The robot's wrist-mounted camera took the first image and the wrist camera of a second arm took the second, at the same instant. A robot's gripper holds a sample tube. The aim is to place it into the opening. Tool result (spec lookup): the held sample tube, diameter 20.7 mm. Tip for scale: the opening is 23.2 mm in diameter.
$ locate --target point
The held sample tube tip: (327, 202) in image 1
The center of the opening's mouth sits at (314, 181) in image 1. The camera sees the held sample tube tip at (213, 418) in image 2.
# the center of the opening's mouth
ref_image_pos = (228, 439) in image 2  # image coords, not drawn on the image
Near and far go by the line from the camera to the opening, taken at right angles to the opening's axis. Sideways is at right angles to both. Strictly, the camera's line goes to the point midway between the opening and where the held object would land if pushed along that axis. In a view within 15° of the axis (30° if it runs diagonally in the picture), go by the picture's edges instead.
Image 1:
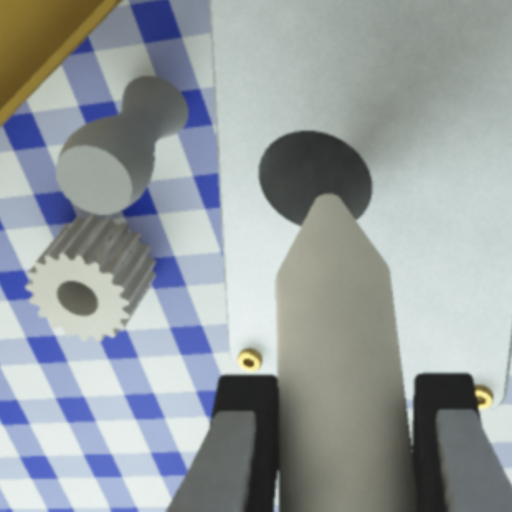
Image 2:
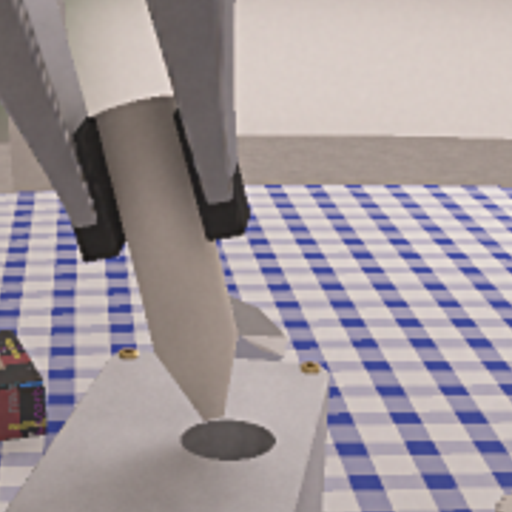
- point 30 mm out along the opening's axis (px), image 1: (272, 274)
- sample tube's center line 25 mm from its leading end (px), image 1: (335, 309)
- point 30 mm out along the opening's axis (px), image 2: (229, 323)
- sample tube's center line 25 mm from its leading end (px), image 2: (189, 317)
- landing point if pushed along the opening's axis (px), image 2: (213, 436)
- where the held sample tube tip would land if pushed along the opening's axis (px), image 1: (333, 189)
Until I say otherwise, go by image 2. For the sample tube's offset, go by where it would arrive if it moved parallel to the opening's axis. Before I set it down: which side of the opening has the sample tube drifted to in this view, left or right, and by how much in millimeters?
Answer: Left, 3.5 millimeters
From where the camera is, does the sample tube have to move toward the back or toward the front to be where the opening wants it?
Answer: front
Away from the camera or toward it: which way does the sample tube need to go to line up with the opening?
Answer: toward
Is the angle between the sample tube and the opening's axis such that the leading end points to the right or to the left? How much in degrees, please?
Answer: 13 degrees right
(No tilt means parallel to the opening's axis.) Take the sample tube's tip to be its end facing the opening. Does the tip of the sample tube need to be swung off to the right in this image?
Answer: No.
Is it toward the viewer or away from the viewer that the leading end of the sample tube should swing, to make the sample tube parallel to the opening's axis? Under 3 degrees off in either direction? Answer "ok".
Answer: away
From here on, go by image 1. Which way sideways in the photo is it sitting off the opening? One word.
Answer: right
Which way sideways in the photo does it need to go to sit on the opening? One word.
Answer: left
